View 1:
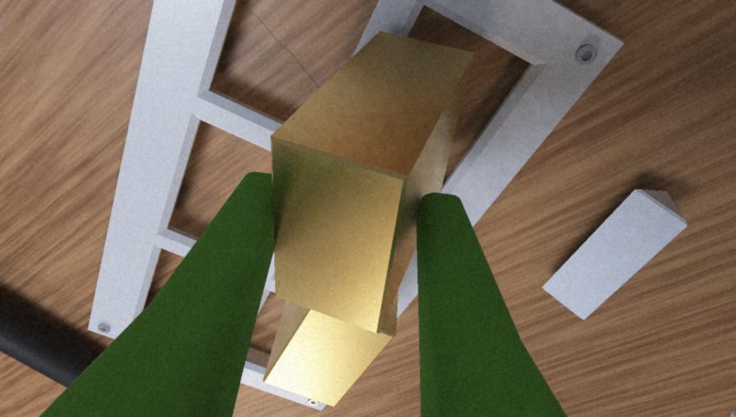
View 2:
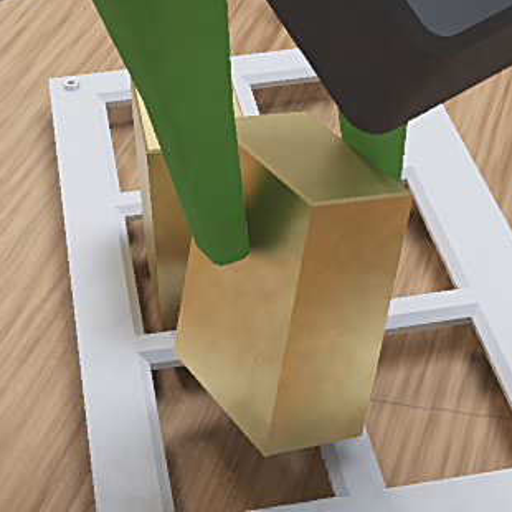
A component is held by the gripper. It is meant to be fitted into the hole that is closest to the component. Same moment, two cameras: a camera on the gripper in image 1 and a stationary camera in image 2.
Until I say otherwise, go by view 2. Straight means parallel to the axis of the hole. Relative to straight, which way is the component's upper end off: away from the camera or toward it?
Its upper end is off away from the camera.
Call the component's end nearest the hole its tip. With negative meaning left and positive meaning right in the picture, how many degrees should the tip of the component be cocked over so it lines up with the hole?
12°
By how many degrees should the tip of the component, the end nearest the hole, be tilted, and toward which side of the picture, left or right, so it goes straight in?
12° to the right
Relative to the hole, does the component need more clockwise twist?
Yes.
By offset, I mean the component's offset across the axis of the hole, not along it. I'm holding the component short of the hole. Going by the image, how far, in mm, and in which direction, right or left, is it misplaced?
5.2 mm, right
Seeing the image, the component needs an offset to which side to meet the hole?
The left
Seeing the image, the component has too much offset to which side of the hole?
The right
